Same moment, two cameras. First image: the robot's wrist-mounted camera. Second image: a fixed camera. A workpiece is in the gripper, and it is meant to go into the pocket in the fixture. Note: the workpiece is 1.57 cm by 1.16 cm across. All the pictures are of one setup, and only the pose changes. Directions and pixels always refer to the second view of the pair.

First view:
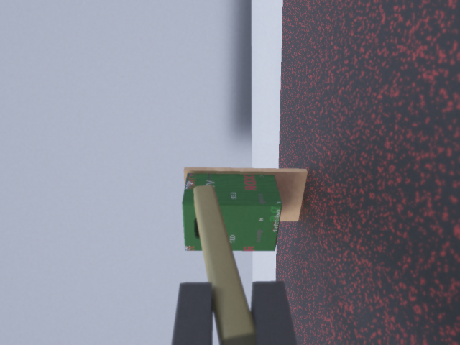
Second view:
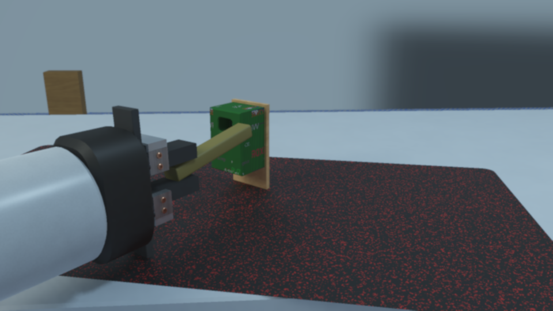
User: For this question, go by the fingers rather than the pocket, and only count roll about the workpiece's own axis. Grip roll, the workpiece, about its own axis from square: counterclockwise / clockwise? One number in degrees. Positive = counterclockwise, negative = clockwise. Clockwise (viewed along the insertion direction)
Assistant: -1
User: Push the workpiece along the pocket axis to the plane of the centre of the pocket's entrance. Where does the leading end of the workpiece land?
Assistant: (246, 129)
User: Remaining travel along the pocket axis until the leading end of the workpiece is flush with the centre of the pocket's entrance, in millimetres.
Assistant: 2.6 mm

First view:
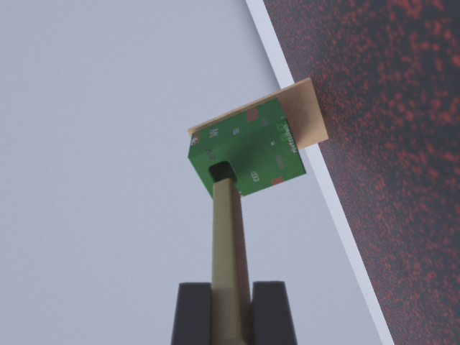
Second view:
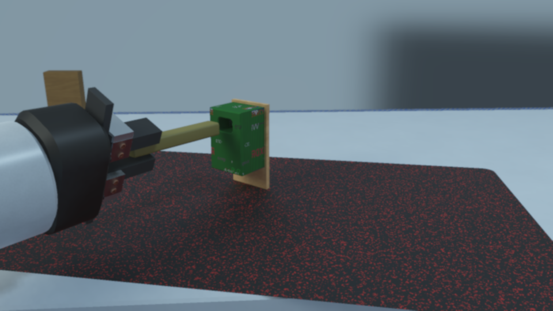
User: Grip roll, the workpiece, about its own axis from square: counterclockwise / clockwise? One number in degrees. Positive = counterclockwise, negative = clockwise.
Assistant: 24
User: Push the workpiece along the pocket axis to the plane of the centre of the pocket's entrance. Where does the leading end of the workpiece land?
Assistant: (222, 125)
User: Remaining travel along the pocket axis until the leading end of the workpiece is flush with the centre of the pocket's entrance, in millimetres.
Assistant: 11.4 mm

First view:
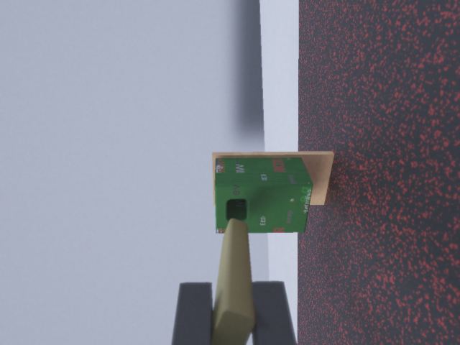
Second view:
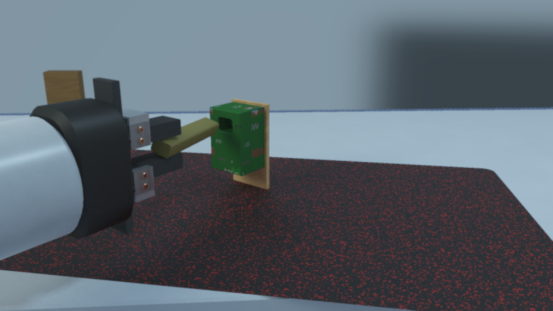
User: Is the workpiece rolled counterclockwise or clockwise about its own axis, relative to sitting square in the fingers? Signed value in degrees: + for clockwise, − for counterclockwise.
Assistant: 20
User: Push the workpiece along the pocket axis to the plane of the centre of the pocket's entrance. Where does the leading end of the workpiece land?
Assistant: (221, 122)
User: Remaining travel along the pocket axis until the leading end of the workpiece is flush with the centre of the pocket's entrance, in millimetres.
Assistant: 14.4 mm

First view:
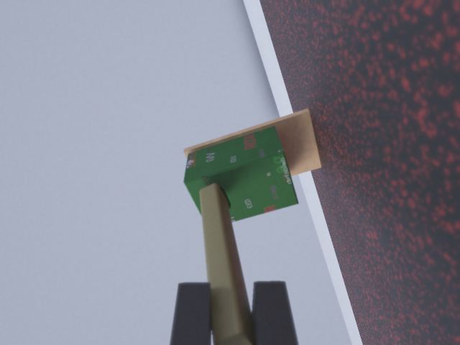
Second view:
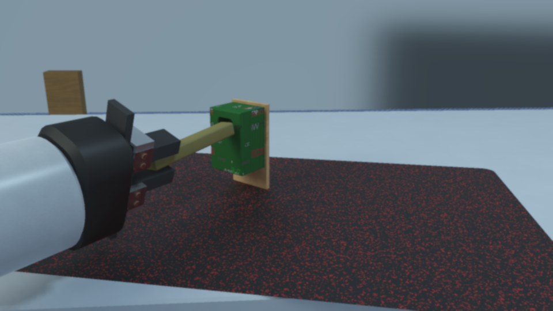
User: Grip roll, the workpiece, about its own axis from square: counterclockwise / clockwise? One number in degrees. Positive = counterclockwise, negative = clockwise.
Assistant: 26
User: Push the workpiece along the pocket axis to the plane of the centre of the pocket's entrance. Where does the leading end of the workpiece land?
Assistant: (231, 127)
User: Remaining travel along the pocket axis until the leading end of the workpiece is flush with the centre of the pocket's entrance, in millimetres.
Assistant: 5.1 mm
